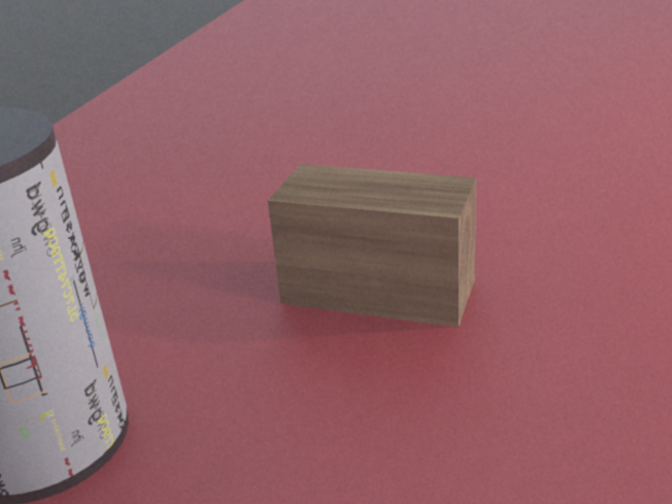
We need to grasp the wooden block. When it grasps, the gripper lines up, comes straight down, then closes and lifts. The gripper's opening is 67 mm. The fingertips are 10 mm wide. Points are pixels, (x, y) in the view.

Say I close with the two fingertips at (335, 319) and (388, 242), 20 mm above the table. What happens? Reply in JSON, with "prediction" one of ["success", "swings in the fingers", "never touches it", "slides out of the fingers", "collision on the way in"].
{"prediction": "collision on the way in"}
